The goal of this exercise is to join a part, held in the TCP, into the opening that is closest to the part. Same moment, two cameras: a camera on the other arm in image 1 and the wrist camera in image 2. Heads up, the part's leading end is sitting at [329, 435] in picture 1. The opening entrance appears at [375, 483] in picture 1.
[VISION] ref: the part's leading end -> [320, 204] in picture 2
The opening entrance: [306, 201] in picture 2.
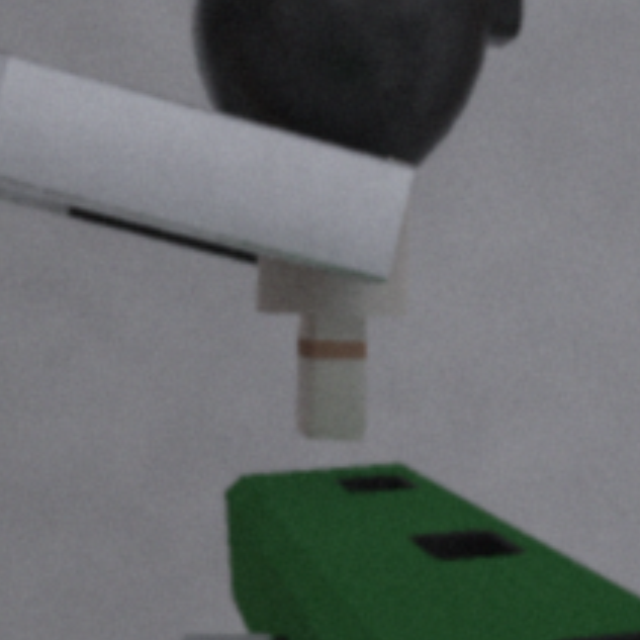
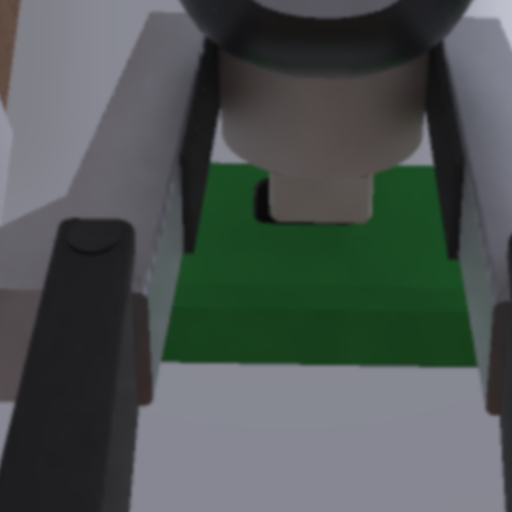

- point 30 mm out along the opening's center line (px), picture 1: [361, 230]
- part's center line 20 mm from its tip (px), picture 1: [333, 263]
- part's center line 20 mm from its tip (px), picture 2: [322, 97]
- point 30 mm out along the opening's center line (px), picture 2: [308, 55]
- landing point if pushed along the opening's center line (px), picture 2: [320, 232]
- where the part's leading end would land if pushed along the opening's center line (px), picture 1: [332, 488]
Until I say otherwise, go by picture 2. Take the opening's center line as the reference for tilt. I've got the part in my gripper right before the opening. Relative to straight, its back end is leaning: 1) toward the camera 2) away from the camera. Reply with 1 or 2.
2
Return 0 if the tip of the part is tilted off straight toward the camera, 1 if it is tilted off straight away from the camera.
0
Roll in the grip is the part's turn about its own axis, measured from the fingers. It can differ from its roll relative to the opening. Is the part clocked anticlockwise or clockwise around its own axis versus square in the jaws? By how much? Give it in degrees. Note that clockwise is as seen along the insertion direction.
0°
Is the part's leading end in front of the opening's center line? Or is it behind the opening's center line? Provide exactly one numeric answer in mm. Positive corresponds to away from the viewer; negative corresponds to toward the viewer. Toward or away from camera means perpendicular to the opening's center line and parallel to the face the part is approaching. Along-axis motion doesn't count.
-5.5
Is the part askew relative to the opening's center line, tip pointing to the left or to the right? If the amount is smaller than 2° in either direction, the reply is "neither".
neither
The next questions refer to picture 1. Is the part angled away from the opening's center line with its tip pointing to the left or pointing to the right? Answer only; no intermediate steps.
left
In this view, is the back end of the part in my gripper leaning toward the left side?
No
